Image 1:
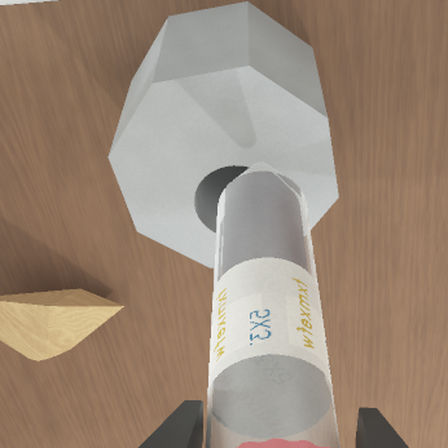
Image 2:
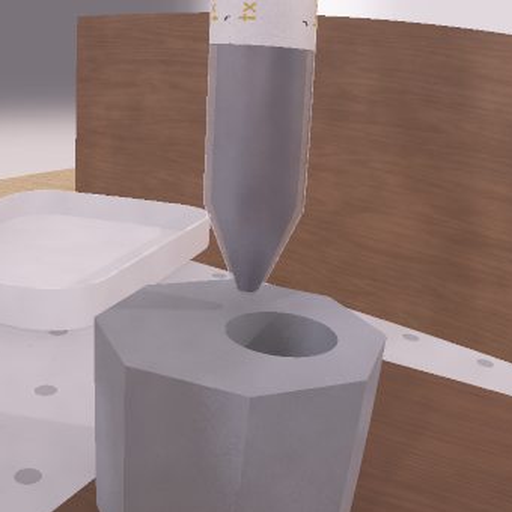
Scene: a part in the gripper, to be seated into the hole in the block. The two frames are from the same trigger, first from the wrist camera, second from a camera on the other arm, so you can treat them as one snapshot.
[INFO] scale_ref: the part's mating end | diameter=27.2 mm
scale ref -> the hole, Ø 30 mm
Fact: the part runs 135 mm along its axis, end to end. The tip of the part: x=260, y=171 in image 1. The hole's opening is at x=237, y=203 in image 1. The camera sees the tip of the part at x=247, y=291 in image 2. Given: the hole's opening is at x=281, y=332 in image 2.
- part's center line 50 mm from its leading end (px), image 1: x=264, y=260
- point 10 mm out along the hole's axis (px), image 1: x=236, y=219
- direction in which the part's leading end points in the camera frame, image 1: [-0.06, -0.65, 0.76]
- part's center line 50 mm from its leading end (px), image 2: x=259, y=111
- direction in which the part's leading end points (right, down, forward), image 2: [-0.02, 0.90, 0.43]
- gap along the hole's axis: 0.0053 m
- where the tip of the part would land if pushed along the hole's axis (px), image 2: x=246, y=309
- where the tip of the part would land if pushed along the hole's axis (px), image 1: x=260, y=163

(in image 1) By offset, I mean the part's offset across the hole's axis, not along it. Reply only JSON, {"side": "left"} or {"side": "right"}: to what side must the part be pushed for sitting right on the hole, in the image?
{"side": "left"}

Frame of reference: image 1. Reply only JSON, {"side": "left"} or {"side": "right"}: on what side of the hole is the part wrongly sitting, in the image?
{"side": "right"}

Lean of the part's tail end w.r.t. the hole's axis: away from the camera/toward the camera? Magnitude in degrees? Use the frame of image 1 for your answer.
toward, 1°

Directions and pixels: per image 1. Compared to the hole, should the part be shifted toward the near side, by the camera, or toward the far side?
Toward the far side, 15.9 mm.

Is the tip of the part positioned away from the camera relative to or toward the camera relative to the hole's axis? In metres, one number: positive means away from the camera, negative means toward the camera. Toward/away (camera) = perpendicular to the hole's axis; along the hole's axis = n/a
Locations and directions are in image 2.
0.0146
